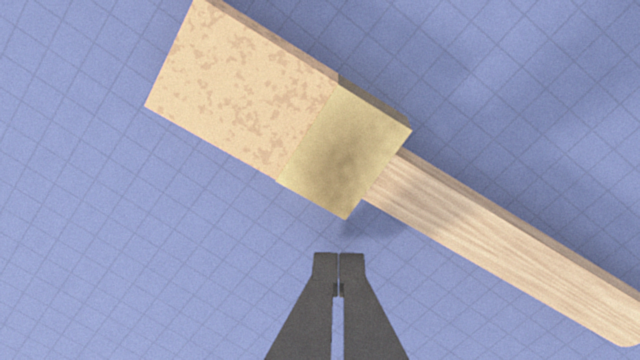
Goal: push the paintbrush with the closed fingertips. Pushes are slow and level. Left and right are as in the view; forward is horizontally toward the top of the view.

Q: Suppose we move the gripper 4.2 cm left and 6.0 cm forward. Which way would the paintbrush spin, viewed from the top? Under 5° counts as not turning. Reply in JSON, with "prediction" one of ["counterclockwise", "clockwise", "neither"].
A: {"prediction": "clockwise"}

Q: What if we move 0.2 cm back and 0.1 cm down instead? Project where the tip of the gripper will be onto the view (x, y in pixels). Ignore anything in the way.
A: (337, 263)

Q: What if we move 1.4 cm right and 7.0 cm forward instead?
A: (389, 60)

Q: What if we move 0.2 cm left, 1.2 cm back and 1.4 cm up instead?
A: (331, 313)

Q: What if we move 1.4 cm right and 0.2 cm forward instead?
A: (379, 257)

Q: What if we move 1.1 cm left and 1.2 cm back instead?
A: (308, 287)
